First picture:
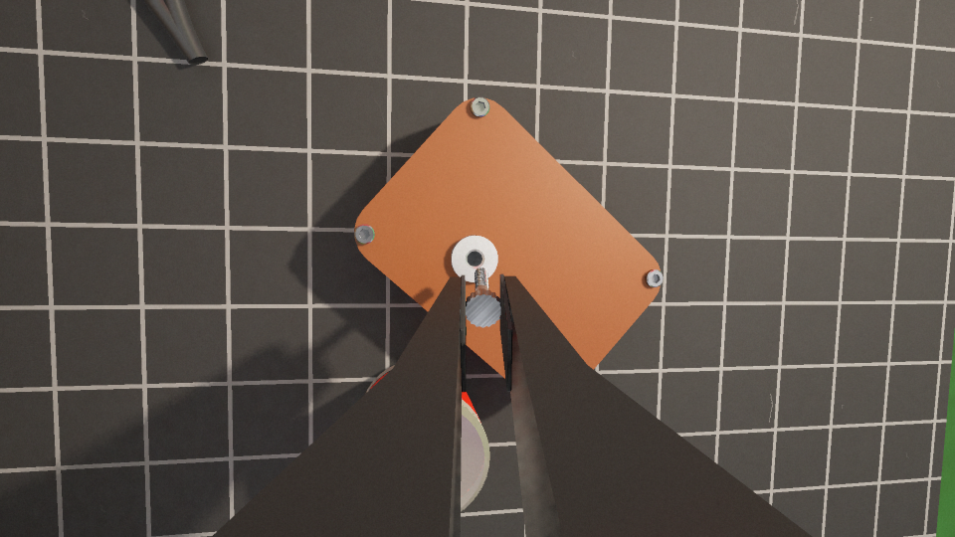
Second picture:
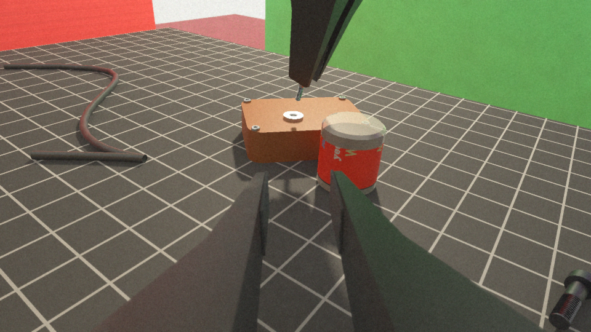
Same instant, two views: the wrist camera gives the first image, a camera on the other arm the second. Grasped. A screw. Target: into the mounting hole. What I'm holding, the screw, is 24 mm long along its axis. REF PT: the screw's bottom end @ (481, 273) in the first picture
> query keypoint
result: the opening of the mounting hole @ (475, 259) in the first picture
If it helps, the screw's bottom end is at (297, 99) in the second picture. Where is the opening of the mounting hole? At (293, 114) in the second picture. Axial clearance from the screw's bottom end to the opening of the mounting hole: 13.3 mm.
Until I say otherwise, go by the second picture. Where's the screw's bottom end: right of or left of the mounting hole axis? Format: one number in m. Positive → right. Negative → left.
0.0026

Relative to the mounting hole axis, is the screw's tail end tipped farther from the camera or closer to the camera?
Closer

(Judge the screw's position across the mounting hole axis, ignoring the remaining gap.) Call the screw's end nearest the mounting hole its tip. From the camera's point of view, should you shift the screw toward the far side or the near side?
The far side

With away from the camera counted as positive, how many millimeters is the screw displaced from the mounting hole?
-2.2 mm

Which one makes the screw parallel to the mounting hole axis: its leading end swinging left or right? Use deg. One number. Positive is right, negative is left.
11
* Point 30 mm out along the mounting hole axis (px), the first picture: (493, 265)
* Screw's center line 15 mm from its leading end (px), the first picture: (482, 295)
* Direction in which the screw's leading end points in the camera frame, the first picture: [-0.02, -0.39, 0.92]
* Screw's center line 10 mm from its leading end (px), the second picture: (300, 88)
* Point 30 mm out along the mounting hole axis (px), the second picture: (295, 76)
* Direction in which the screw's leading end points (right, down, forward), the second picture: [-0.22, 0.65, 0.73]
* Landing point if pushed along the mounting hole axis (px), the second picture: (296, 116)
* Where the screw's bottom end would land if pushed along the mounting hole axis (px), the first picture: (473, 269)

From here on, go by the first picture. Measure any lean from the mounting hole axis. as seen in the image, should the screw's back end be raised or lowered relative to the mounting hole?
it should be raised.

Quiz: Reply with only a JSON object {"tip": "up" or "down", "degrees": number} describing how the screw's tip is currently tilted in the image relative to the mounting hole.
{"tip": "up", "degrees": 19}

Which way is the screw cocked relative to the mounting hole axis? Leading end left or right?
Right

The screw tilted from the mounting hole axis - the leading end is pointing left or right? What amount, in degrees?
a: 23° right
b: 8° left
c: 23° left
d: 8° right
d
